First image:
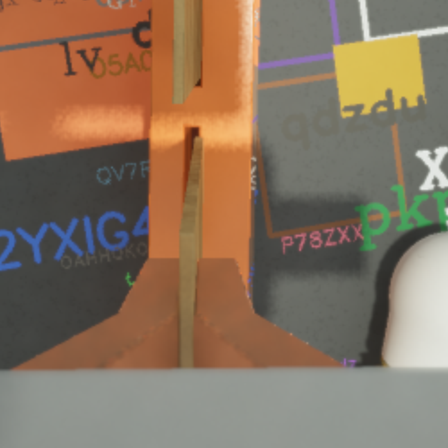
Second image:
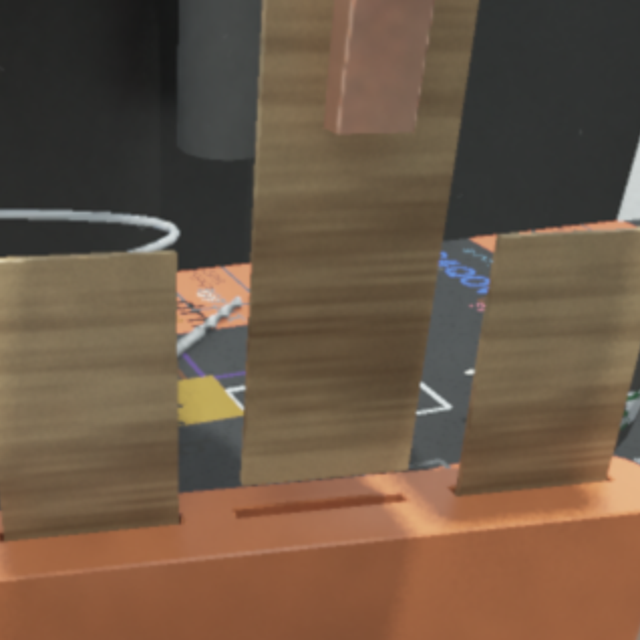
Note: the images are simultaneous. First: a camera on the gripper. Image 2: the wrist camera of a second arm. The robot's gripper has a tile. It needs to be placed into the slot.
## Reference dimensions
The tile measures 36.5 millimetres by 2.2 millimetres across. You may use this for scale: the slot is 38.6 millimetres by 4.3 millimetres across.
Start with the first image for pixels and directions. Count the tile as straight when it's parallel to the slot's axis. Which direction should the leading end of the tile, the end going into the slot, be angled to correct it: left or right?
right
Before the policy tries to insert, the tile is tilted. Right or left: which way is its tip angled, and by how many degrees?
Left, 2 degrees
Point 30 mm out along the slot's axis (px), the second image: [332, 370]
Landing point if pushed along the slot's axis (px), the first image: [200, 195]
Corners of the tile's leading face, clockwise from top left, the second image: [240, 481], [403, 466], [407, 471], [243, 486]
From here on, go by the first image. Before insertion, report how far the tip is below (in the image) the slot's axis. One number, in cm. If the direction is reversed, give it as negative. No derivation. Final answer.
0.1
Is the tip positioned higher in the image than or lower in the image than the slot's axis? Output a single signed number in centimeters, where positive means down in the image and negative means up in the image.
0.1
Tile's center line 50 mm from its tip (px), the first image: [193, 262]
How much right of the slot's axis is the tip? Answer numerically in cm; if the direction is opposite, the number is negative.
0.3
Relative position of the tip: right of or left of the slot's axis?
Right
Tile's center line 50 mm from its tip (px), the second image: [349, 229]
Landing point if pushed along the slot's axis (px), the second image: [322, 510]
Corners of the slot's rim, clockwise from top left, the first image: [184, 126], [199, 126], [197, 258], [182, 258]
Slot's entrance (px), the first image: [191, 192]
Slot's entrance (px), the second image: [321, 504]
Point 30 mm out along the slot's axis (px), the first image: [183, 222]
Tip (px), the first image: [198, 202]
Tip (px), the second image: [325, 476]
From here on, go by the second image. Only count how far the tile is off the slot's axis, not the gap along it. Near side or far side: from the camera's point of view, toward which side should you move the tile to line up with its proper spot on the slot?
Far side
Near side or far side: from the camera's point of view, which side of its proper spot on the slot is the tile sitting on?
Near side
